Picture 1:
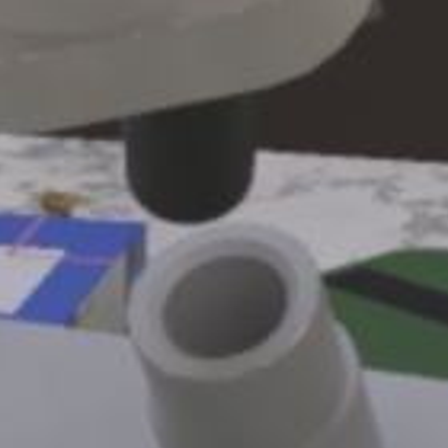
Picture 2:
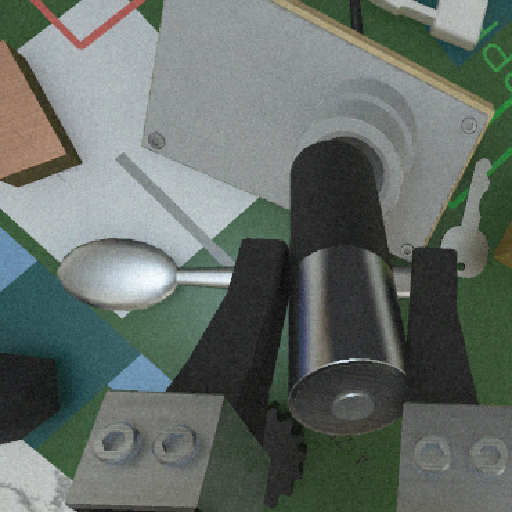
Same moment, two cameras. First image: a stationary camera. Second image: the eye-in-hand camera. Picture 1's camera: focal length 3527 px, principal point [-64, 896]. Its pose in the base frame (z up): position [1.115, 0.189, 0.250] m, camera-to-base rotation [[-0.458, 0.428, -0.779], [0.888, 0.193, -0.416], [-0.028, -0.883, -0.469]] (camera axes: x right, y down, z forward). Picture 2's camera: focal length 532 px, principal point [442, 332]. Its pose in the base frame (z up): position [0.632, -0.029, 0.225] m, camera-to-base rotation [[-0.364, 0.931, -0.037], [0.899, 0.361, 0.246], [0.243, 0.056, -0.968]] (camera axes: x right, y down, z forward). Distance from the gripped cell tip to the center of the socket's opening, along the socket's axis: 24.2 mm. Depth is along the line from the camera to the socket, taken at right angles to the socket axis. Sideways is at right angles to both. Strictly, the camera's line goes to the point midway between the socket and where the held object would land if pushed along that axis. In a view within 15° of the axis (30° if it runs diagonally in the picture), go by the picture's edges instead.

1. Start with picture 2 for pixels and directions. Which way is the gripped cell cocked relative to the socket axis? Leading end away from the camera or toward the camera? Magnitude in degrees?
toward, 5.0°
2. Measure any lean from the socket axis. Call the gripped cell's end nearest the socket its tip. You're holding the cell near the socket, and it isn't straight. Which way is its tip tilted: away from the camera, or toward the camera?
toward
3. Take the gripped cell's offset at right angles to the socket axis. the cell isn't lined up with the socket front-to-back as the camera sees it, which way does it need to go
back, away from the camera
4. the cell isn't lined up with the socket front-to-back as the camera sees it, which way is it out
forward, toward the camera
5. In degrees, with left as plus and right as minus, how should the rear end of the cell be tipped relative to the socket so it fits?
+15.8°
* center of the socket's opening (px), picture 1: [222, 299]
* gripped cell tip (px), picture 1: [190, 169]
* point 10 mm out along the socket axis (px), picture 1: [209, 260]
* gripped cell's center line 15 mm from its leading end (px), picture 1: [189, 120]
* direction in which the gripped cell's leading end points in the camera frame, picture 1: [0.07, 0.32, 0.94]
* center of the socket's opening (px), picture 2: [347, 175]
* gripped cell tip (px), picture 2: [333, 178]
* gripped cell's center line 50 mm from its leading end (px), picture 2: [345, 317]
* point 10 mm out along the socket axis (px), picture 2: [342, 187]
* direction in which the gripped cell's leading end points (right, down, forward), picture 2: [-0.19, -0.72, 0.67]
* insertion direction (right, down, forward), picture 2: [0.01, -0.57, 0.82]
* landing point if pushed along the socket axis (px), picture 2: [347, 150]
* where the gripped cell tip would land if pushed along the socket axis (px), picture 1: [222, 264]
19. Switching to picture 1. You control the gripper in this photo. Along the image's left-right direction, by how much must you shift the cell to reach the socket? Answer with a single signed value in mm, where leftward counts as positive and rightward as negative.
+1.9 mm
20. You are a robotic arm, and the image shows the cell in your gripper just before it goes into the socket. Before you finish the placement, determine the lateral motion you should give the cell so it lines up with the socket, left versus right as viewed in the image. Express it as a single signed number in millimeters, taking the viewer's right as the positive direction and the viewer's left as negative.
-1.9 mm
